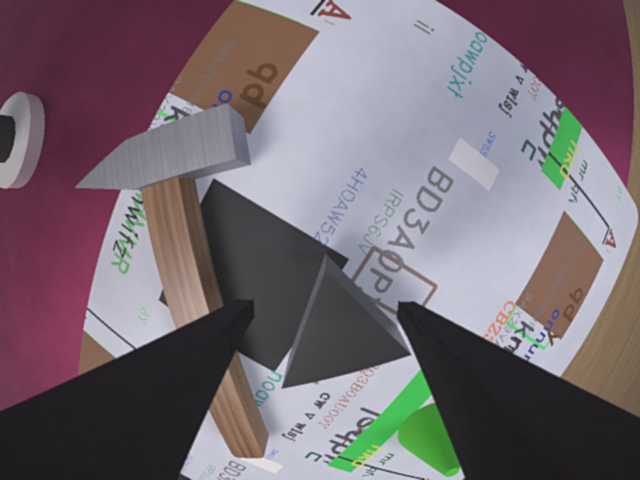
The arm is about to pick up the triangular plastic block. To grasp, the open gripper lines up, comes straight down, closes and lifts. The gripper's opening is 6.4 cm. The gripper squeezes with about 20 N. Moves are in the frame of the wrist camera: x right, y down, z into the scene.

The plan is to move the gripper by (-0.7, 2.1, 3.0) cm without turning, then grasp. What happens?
A finger hits the triangular plastic block on the way in.
